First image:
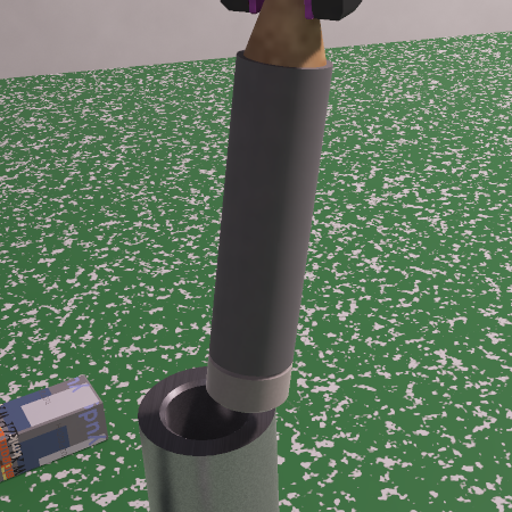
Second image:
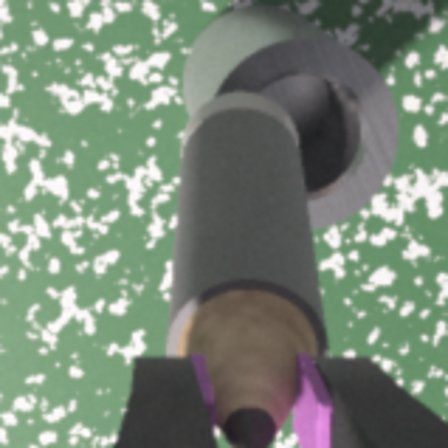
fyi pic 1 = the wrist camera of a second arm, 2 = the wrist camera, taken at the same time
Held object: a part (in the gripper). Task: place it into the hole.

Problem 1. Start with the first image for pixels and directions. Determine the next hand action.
Swing the part's tail end 8 degrees left and 5 degrees to the near side, pivoting on its leading end. Move the part 9.2 mm left and 5.7 mm to the far side. Then slide it straight in.
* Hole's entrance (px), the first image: (206, 407)
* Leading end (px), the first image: (247, 391)
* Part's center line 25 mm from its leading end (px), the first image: (258, 289)
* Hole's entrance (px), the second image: (301, 136)
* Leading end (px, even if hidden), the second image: (239, 146)
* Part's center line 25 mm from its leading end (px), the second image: (241, 202)
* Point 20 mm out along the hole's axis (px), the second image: (319, 158)
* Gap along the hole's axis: 8.2 mm
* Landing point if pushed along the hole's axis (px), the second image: (235, 137)
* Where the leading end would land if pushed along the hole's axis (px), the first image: (248, 420)
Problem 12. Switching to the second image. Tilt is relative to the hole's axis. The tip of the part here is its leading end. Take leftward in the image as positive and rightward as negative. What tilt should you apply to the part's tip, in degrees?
4°
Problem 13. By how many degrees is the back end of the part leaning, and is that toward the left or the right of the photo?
4°, toward the left.
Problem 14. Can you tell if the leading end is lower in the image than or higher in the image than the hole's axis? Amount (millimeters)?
Lower, 0.2 mm
